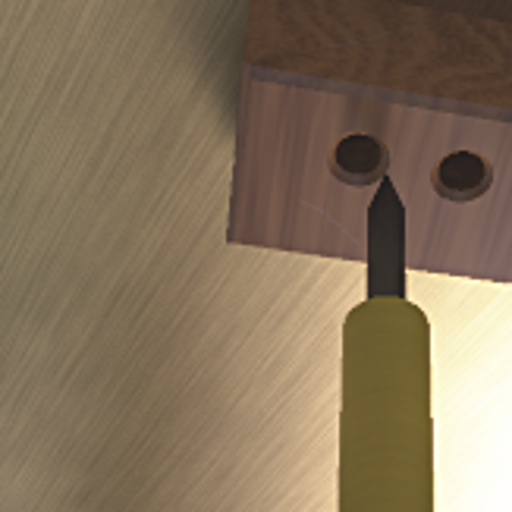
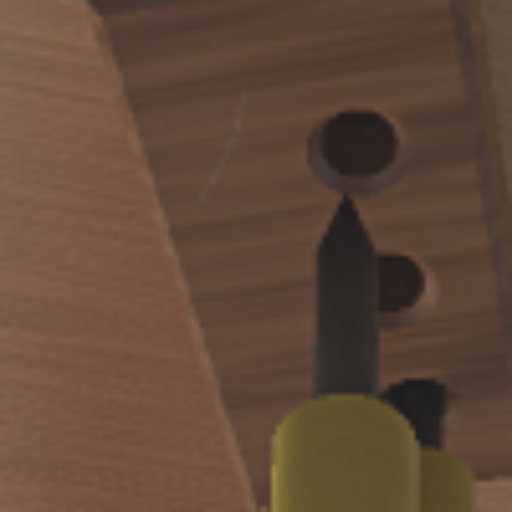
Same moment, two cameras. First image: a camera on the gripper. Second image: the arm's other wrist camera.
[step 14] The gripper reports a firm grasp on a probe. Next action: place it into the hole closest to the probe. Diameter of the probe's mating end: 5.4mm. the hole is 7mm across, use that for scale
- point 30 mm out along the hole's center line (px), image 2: [359, 387]
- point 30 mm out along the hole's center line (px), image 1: [355, 303]
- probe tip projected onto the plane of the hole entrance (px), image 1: [386, 175]
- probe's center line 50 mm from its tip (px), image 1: [386, 434]
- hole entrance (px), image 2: [358, 151]
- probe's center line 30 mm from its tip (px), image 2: [345, 433]

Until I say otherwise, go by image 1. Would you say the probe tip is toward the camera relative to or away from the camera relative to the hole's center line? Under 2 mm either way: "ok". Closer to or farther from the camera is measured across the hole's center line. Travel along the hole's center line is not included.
away

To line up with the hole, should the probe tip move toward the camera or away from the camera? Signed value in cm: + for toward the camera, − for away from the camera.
0.3
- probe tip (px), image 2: [346, 198]
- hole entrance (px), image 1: [358, 159]

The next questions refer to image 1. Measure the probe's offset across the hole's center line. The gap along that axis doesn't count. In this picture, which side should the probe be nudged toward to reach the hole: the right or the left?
It should be nudged toward the left.

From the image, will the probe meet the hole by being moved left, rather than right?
Yes
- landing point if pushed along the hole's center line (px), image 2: [346, 197]

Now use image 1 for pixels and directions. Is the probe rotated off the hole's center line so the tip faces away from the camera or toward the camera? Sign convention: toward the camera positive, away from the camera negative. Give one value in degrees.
0
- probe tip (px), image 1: [386, 176]

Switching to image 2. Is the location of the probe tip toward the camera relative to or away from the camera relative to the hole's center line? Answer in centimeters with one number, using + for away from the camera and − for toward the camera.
0.5

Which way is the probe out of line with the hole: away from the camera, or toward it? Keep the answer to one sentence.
It is out of line away from the camera.
